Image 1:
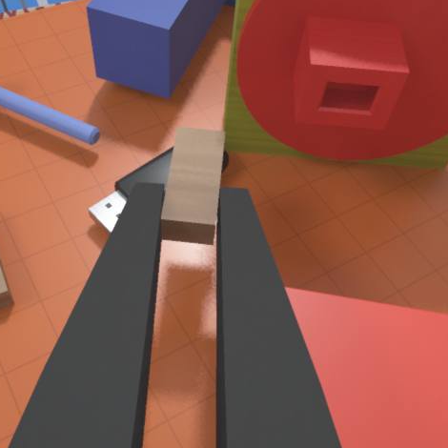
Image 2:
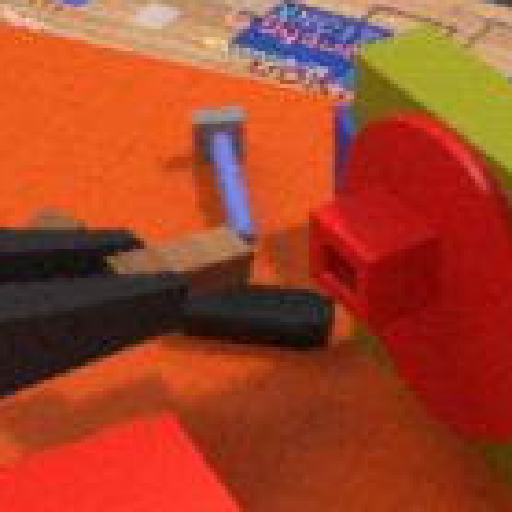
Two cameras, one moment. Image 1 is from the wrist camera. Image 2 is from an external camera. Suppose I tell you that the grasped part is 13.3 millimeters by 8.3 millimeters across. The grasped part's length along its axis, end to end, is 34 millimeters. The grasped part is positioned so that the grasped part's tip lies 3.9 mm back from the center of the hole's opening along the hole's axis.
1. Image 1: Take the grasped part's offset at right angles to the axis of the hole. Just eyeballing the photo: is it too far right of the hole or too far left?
It's too far left.

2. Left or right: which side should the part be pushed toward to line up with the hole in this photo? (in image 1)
right

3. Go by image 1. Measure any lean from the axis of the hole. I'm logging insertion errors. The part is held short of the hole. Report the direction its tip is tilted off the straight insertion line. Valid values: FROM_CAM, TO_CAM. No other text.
FROM_CAM

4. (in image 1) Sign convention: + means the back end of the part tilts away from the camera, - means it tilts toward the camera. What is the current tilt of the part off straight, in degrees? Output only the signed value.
-4

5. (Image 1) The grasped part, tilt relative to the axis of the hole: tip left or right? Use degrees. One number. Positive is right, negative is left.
1

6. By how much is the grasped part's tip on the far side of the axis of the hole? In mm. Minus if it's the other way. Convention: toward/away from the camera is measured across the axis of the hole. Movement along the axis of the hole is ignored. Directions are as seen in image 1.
9.5

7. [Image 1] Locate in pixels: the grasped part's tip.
x=200, y=140

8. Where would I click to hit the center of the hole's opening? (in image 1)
x=349, y=98

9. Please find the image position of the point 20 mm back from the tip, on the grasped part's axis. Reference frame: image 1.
x=193, y=191

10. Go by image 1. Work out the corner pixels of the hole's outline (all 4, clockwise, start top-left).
x=327, y=83, x=379, y=88, x=369, y=113, x=320, y=108

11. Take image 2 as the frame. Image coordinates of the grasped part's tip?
x=239, y=251

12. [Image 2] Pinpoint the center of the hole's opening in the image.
x=338, y=270

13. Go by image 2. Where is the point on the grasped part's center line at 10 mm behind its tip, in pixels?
x=204, y=261

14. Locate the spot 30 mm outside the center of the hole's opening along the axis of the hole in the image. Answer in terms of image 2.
x=227, y=313

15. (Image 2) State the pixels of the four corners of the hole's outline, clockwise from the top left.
x=322, y=241, x=355, y=270, x=355, y=300, x=323, y=271

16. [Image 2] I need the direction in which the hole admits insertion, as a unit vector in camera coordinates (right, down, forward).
[0.85, -0.31, 0.42]

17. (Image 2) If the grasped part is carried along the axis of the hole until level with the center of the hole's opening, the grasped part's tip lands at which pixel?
x=253, y=246

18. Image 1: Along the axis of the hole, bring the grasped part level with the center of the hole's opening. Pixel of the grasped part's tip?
x=201, y=130
